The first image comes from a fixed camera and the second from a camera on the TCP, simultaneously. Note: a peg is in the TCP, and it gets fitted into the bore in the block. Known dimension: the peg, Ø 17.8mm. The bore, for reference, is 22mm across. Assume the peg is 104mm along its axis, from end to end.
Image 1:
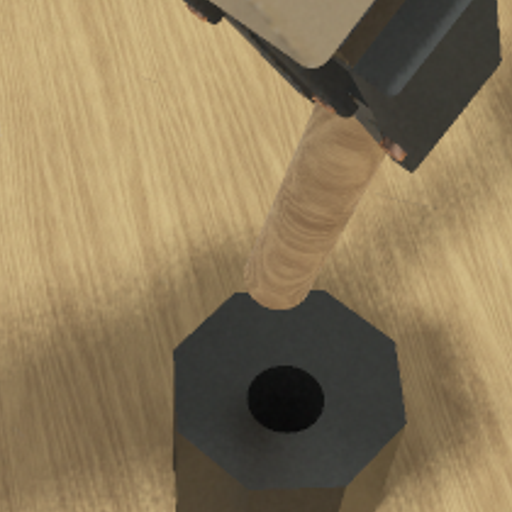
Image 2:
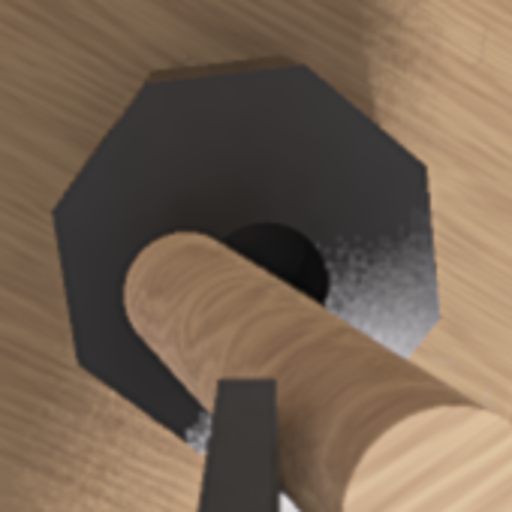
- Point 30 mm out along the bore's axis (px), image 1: (295,344)
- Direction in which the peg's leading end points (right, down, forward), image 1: [-0.10, 0.31, 0.95]
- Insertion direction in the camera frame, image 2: [-0.10, -0.30, 0.95]
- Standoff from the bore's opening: 39 mm
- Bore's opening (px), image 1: (285,399)
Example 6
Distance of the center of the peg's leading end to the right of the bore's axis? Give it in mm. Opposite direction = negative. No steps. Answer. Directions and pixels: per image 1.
-7
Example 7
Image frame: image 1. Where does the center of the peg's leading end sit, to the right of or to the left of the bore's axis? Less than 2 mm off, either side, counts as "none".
Left
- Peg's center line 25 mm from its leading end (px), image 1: (299,234)
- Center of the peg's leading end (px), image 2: (185,294)
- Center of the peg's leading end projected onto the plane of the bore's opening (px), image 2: (184,253)
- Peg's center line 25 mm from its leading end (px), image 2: (224,326)
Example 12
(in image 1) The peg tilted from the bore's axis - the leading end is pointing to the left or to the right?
Left
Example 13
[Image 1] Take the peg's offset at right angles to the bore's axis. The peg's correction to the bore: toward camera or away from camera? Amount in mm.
Toward camera, 13 mm.
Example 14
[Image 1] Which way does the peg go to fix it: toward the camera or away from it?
Toward the camera, 13 mm.
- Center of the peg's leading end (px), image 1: (277,278)
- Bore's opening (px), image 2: (266,285)
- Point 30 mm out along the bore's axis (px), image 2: (277,319)
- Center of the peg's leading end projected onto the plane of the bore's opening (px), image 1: (266,355)
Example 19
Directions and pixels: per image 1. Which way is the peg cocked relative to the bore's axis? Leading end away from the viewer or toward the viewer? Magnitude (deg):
7.3° away
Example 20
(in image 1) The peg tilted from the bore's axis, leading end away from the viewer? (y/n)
Yes
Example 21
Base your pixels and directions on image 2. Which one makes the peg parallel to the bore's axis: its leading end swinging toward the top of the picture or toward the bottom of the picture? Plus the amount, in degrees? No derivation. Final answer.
0.1° up
